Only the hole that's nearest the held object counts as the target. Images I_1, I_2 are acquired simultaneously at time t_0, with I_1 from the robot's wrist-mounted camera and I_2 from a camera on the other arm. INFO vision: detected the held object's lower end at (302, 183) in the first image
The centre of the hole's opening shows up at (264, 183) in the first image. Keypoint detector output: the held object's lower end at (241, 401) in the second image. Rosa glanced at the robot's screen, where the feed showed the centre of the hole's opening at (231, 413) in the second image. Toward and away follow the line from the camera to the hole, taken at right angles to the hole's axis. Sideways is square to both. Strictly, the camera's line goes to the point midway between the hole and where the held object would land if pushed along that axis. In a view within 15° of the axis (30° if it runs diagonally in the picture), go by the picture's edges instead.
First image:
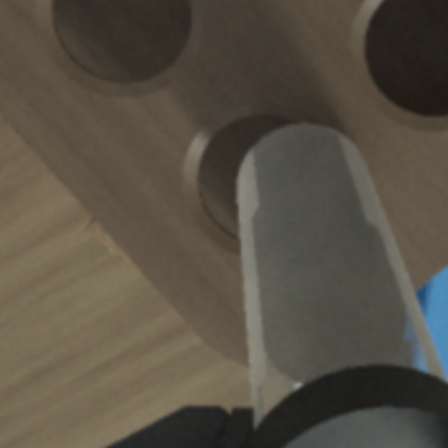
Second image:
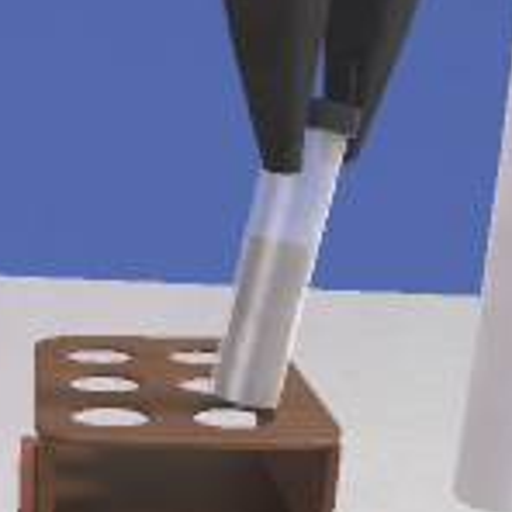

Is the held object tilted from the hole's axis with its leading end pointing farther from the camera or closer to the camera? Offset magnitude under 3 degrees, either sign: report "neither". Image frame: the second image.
closer
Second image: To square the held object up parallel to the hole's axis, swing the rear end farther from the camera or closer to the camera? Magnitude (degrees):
6.7 degrees closer
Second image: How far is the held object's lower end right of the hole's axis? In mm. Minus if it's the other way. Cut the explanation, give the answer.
2
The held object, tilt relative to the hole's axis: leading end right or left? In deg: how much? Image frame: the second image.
9.5 degrees left
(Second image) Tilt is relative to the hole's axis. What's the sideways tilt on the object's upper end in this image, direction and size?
Right, 9.5°
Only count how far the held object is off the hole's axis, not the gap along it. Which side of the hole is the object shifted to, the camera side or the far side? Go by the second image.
The far side, 6 mm.
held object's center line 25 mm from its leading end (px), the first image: (318, 254)
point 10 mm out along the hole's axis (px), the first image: (254, 203)
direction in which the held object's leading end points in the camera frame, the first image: [-0.15, -0.31, 0.94]
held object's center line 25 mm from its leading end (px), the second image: (263, 311)
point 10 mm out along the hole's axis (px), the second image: (233, 377)
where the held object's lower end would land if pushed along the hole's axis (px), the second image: (240, 408)
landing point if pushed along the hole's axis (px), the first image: (304, 179)
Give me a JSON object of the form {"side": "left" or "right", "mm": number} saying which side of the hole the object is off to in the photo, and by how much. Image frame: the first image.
{"side": "right", "mm": 5}
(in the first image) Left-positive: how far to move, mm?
5 mm
